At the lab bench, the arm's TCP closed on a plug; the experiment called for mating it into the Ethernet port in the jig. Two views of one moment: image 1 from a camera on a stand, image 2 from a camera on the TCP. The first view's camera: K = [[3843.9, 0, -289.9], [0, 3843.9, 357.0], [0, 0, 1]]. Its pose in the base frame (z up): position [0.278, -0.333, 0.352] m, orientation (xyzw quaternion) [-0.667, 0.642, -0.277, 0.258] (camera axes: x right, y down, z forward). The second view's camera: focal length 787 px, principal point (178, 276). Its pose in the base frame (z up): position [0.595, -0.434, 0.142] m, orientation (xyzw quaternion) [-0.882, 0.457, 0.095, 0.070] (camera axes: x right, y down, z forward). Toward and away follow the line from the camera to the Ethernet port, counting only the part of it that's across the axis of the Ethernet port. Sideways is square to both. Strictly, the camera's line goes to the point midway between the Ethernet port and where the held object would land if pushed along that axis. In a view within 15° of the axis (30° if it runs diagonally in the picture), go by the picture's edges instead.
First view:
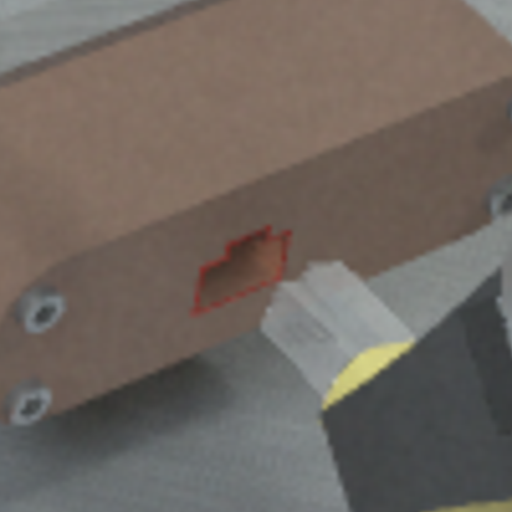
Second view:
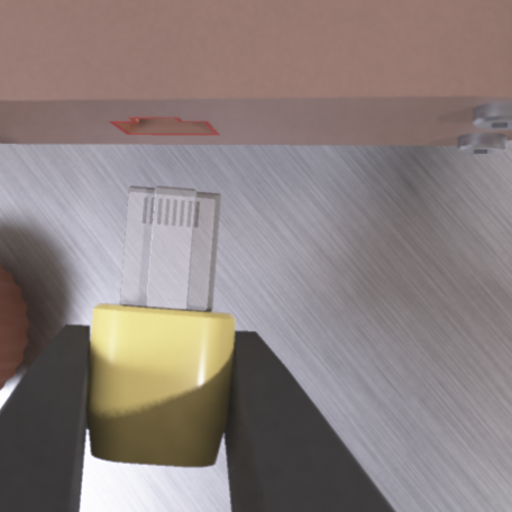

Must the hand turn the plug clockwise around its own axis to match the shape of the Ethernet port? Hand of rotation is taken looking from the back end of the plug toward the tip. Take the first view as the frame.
No

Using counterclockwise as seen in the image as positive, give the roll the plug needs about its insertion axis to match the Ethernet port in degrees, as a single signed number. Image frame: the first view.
17
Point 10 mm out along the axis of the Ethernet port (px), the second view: (161, 202)
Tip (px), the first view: (306, 298)
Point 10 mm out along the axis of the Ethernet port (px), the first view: (293, 326)

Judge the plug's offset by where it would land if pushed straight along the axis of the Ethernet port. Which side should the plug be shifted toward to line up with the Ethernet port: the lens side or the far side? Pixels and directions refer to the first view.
the far side
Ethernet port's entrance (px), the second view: (165, 128)
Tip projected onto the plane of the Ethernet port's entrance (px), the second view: (177, 124)
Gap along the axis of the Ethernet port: 0.89 cm
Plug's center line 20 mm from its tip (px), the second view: (161, 347)

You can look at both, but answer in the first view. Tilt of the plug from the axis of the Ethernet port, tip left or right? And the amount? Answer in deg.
1° right
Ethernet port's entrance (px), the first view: (241, 273)
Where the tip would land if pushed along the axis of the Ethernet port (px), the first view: (259, 251)
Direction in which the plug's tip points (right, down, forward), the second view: [0.08, -1.00, 0.02]
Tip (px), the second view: (173, 192)

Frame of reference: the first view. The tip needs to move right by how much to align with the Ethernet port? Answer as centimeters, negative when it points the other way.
-0.32

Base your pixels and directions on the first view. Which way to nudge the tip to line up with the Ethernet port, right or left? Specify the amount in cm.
0.32 cm left
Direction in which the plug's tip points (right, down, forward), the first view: [-0.49, -0.63, 0.60]
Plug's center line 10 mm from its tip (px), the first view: (358, 353)

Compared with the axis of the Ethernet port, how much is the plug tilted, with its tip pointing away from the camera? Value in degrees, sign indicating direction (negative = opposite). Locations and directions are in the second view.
0
